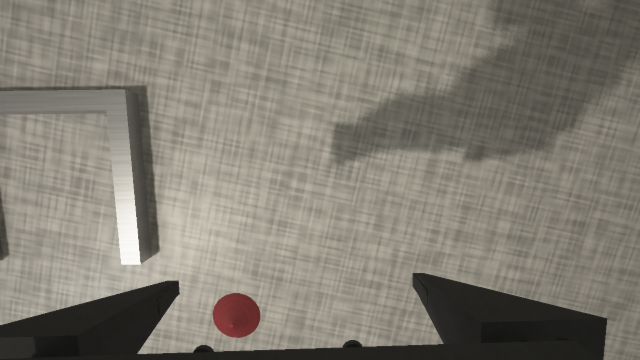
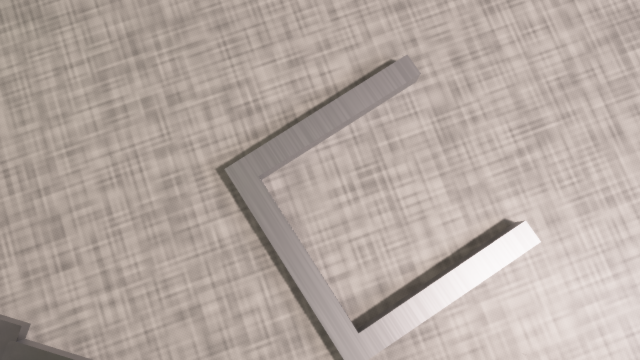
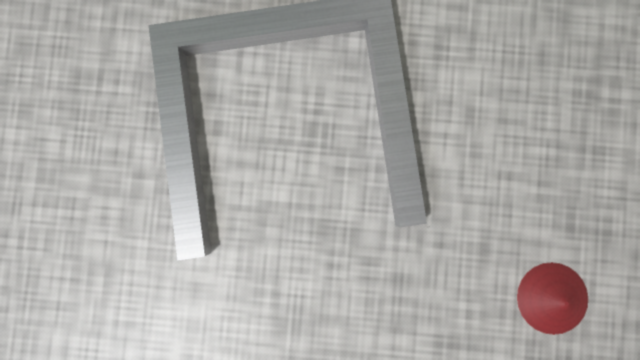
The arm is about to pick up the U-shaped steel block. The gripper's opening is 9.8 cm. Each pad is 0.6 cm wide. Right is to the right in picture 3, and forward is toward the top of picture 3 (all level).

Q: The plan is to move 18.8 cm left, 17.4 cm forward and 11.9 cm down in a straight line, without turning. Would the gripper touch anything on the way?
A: No
